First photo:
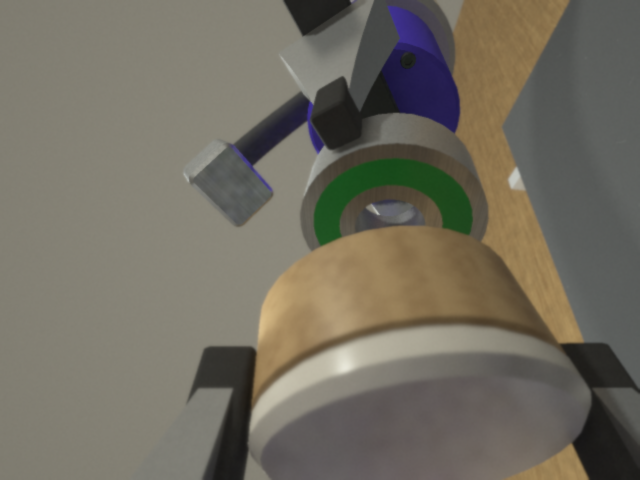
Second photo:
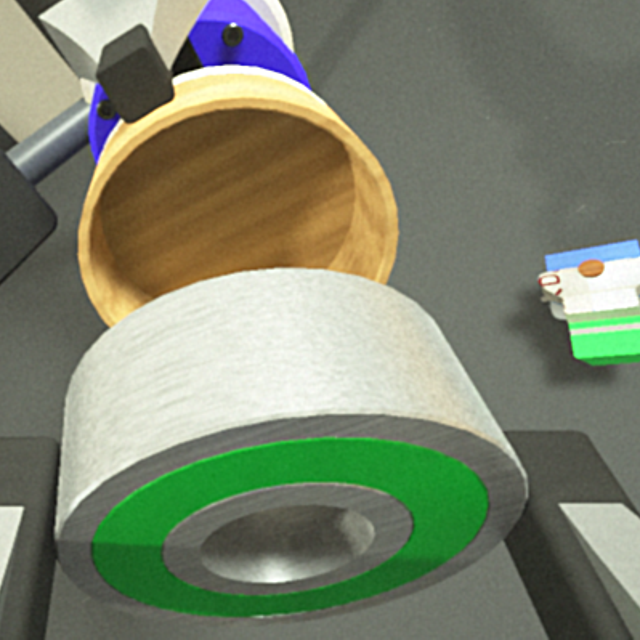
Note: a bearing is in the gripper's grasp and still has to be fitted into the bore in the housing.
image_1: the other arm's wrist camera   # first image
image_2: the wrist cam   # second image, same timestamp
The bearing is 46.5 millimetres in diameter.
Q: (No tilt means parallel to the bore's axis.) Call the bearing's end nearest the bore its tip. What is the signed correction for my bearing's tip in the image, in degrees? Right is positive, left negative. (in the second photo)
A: 2°

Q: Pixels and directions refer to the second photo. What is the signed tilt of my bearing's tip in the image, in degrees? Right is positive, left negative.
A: -2°

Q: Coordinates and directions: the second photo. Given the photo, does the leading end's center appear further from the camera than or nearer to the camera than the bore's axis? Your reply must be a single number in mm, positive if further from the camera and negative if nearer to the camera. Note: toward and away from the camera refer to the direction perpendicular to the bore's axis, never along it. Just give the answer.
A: 7

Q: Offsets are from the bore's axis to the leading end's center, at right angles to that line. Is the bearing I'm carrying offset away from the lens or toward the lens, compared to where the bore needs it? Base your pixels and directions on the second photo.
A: It's offset away from the lens.

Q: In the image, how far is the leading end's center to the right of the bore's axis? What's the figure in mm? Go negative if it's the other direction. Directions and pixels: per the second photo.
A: -1

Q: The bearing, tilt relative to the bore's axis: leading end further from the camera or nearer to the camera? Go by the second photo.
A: nearer
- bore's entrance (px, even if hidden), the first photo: x=385, y=323
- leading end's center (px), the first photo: x=389, y=227
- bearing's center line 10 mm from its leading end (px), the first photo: x=389, y=204
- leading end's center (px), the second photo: x=254, y=410
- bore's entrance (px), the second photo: x=235, y=256
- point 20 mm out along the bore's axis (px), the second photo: x=251, y=332
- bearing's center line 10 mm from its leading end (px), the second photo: x=272, y=487
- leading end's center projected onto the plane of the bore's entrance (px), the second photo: x=233, y=293
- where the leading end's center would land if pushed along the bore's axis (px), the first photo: x=417, y=310
